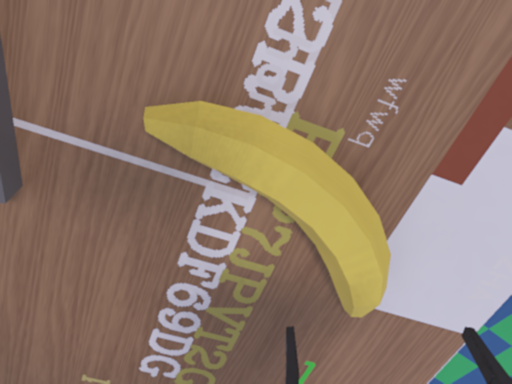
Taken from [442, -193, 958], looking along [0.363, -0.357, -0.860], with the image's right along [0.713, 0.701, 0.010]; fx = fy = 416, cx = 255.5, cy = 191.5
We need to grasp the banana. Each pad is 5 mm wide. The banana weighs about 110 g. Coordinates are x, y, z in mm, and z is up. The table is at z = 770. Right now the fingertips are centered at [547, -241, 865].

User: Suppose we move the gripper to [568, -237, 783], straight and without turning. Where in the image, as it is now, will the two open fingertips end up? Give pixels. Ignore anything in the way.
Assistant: [313, 217] and [421, 218]

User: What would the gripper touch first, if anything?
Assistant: The banana

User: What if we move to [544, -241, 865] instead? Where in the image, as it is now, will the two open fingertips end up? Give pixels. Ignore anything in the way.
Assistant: [288, 327] and [459, 327]

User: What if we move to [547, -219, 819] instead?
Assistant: [322, 210] and [459, 211]

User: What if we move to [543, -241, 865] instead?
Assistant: [285, 325] and [456, 325]

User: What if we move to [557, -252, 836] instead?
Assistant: [284, 298] and [420, 299]
